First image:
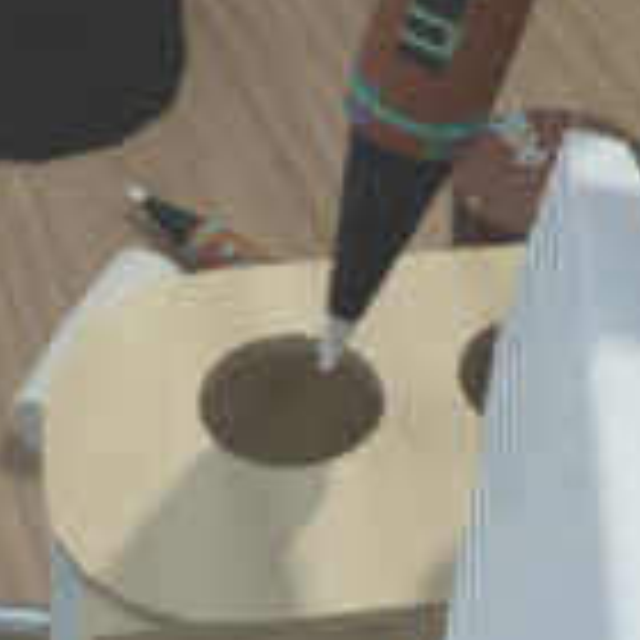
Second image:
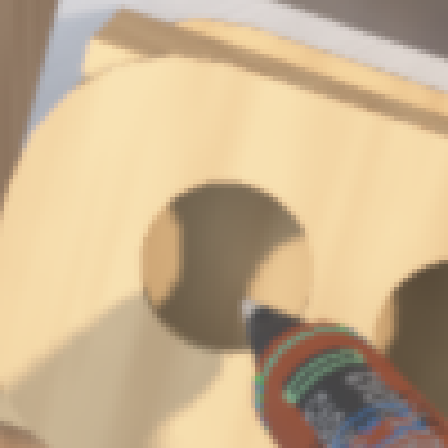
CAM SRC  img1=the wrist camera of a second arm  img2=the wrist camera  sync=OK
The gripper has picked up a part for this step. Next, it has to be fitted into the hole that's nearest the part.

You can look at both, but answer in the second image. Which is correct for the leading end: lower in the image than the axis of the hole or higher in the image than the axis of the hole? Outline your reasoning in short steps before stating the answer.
Leading end at x=248, y=304, hole at x=226, y=269
Gap along the axis ≈ 4.9 mm
Pushed straight in, it lands at x=250, y=292
Its miss has a component of 23.1 px down in the image
Scale that way ≈ 10.86 px/mm
Offset = 23.1 / 10.86 = 2.1 mm
So: Lower

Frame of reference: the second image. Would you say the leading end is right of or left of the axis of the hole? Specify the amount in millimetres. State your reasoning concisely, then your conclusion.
Leading end at x=248, y=304, hole at x=226, y=269
Gap along the axis ≈ 4.9 mm
Pushed straight in, it lands at x=250, y=292
Its miss has a component of 23.5 px right
Scale that way ≈ 10.85 px/mm
Offset = 23.5 / 10.85 = 2.2 mm
So: Right, 2.2 mm

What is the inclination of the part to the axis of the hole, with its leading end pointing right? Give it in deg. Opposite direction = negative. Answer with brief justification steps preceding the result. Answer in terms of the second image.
Leading end at x=248, y=304
30 mm back along its center line: x=333, y=405
If it were straight, that would be at x=226, y=394
The difference has a component of 106.4 px right
At about 12.82 px/mm, that's 106.4 / 12.82 = 8.3 mm
Its rear end leans asin(8.3 / 30) = 16° that way, so its leading end points left
So: -16

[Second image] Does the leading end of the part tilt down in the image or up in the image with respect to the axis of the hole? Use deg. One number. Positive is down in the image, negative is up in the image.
-2

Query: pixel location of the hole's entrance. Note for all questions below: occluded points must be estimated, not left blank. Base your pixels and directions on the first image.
x=291, y=398

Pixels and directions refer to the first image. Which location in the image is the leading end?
x=324, y=366

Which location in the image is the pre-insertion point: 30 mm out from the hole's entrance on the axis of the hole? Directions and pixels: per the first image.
x=283, y=115

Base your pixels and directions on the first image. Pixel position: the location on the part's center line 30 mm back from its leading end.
x=431, y=64

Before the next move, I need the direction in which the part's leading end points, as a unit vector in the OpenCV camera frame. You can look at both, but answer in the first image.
[-0.30, 0.76, 0.58]

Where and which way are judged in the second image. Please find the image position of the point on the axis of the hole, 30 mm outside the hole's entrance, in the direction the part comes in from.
x=202, y=351

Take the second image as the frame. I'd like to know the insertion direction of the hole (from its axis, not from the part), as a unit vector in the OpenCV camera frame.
[0.01, -0.43, 0.91]

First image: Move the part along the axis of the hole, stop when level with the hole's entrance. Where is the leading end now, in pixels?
x=325, y=407
